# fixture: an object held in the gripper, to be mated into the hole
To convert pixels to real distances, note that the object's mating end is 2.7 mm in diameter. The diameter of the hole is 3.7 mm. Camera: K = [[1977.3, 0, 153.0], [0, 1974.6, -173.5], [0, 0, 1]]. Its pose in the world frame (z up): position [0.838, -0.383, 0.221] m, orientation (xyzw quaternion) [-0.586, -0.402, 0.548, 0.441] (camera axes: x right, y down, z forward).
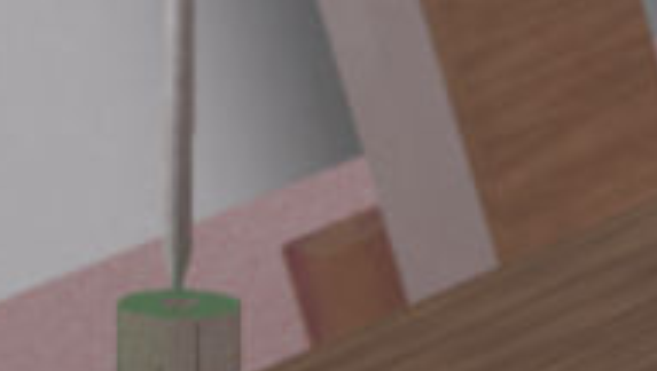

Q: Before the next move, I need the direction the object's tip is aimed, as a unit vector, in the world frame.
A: [-0.01, -0.30, -0.95]

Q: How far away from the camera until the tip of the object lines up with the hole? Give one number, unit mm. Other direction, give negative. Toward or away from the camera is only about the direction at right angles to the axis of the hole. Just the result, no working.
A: 0.1

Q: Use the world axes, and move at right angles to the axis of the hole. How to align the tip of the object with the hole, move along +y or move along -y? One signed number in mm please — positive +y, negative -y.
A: 0.2

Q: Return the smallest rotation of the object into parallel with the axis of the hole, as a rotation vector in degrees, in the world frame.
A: [0, 0, 0]
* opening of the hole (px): (179, 303)
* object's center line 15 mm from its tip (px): (179, 132)
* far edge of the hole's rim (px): (179, 298)
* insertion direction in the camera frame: [-0.01, 1.00, -0.01]
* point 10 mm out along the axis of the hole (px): (181, 195)
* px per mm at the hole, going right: 10.8
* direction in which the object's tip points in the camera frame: [-0.01, 1.00, -0.01]
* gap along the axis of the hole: 0.9 mm
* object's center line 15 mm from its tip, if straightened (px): (179, 132)
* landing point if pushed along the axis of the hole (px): (177, 303)
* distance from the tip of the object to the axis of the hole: 0.3 mm
